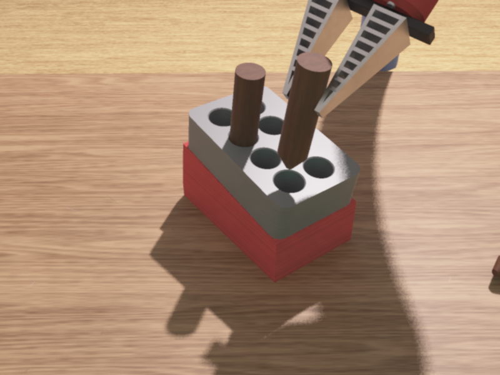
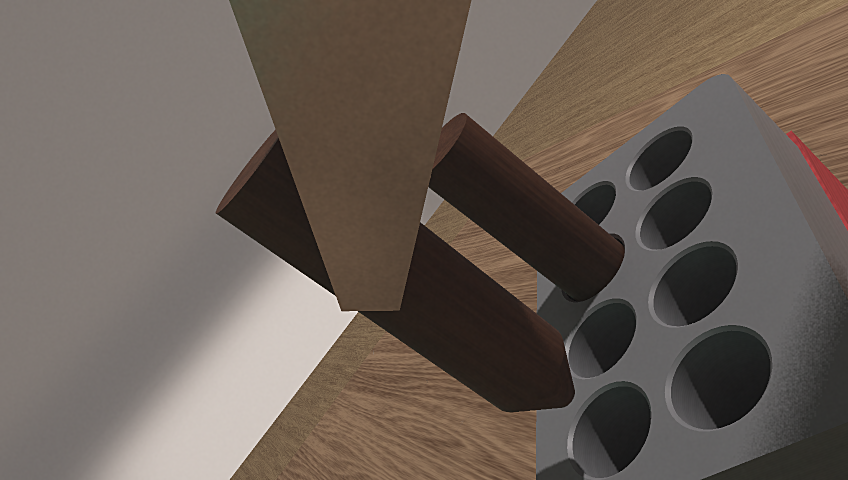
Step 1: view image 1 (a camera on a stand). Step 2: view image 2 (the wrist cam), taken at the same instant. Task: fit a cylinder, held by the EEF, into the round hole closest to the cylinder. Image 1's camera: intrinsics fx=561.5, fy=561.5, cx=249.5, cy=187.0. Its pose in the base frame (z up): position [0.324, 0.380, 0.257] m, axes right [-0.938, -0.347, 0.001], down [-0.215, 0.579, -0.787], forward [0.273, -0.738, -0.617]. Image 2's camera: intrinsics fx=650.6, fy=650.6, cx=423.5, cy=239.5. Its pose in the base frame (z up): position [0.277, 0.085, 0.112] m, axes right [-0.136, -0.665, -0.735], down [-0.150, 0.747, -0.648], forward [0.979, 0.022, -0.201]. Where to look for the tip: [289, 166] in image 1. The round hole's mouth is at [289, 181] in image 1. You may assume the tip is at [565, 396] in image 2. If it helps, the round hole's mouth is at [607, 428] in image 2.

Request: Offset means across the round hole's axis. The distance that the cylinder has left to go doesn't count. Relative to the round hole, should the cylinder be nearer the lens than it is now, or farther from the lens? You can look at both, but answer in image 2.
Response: Nearer
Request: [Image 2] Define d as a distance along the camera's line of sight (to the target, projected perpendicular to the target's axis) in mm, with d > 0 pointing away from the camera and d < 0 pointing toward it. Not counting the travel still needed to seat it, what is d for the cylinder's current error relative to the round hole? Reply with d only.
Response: 1.8
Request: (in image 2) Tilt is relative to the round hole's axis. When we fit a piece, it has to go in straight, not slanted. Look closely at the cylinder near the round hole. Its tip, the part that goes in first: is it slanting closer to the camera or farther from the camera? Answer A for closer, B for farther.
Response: B
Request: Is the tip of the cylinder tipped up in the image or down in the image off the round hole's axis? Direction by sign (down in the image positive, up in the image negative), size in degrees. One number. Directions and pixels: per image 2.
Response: 1
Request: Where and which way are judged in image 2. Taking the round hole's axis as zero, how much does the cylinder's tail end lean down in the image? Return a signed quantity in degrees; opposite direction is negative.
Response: -1
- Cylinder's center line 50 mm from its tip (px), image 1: [304, 104]
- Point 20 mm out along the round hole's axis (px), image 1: [293, 158]
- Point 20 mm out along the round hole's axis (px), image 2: [541, 383]
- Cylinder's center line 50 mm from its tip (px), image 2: [384, 263]
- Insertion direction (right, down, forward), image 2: [0.76, 0.56, 0.32]
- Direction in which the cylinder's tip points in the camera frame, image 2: [0.74, 0.57, 0.35]
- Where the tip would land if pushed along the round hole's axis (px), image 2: [603, 423]
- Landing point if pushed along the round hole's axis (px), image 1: [286, 179]
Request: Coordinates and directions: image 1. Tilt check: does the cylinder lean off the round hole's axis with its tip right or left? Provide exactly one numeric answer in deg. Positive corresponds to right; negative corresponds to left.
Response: -2
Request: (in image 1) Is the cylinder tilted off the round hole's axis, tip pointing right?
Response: No
